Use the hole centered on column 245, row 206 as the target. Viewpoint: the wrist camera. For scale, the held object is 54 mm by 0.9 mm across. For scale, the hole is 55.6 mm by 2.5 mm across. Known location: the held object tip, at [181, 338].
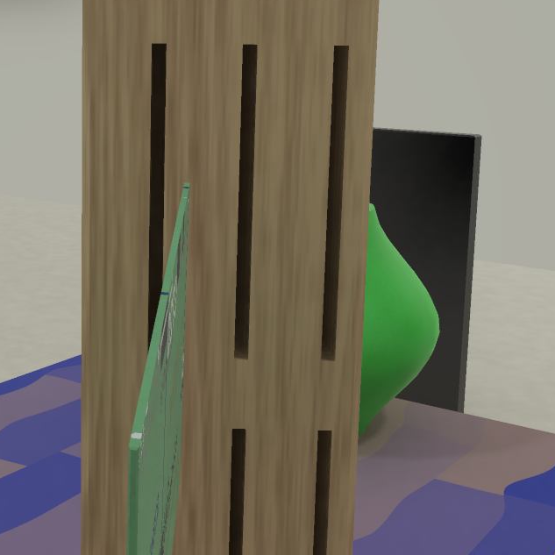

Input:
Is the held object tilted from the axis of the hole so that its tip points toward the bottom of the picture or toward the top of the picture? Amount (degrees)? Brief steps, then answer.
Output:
Tip at [181, 338]
50 mm back along its center line: [158, 499]
If it were straight, that would be at [189, 452]
The difference has a component of 48.6 px toward the bottom of the picture
At about 7.69 px/mm, that's 48.6 / 7.69 = 6.3 mm
Its rear end leans asin(6.3 / 50) = 7° that way, so its tip points toward the top of the picture
Answer: up, 7°
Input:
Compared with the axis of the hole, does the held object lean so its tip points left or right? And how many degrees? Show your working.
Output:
Tip at [181, 338]
50 mm back along its center line: [158, 499]
If it were straight, that would be at [189, 452]
The difference has a component of 30.7 px left
At about 8.15 px/mm, that's 30.7 / 8.15 = 3.8 mm
Its rear end leans asin(3.8 / 50) = 4° that way, so its tip points right
Answer: right, 4°
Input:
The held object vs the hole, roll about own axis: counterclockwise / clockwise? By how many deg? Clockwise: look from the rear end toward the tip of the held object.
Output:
clockwise, 1°
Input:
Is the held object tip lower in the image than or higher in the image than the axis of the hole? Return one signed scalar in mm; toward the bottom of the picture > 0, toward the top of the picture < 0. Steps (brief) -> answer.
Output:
Tip at [181, 338], hole at [245, 206]
Gap along the axis ≈ 11.4 mm
Pushed straight in, it lands at [180, 320]
Its miss has a component of 114.6 px toward the bottom of the picture
Scale that way ≈ 5.56 px/mm
Offset = 114.6 / 5.56 = 20.6 mm
Answer: 20.6
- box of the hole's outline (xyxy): [234, 44, 257, 359]
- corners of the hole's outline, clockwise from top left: [242, 44], [257, 44], [248, 359], [234, 359]
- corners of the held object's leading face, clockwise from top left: [184, 190], [189, 191], [180, 474], [174, 473]
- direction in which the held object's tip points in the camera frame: [0.10, -0.29, 0.95]
